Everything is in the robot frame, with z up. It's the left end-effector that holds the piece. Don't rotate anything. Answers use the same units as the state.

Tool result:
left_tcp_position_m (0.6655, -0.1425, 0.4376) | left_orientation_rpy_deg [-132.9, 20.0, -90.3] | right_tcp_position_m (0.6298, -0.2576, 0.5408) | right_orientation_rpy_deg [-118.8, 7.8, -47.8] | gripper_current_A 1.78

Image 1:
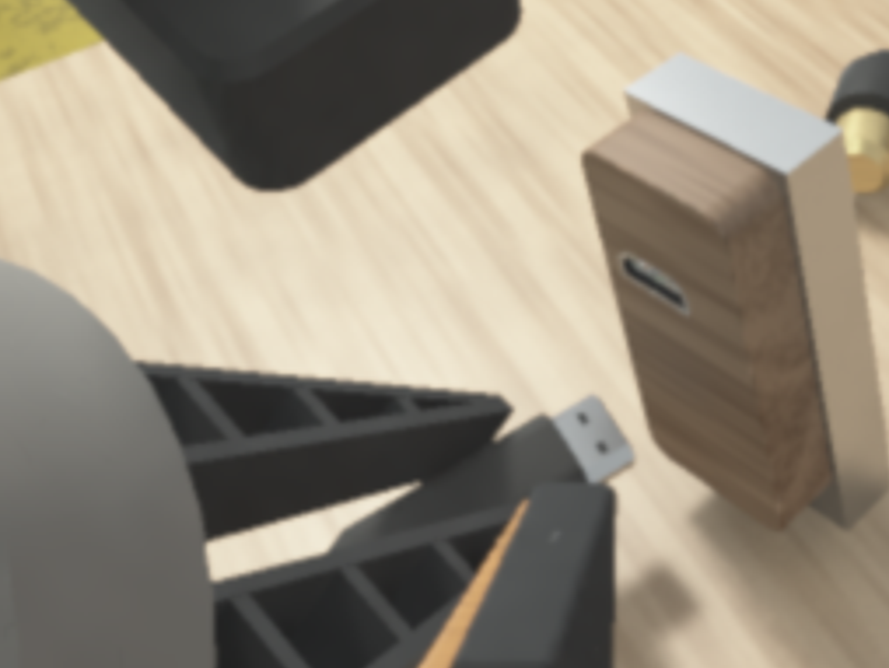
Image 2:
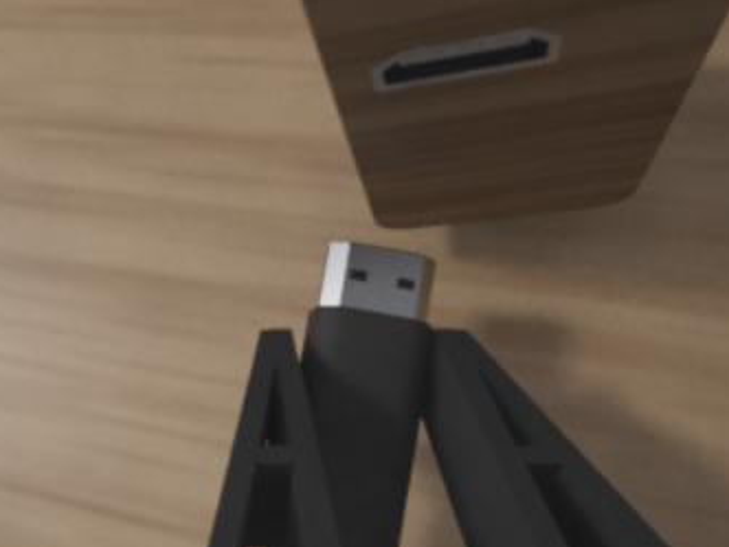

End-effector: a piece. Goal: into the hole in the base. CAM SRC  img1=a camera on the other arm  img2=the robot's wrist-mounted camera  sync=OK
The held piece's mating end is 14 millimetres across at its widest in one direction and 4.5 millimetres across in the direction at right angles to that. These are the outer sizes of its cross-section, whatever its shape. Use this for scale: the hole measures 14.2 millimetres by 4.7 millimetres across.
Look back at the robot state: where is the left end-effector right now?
(0.6655, -0.1425, 0.4376)
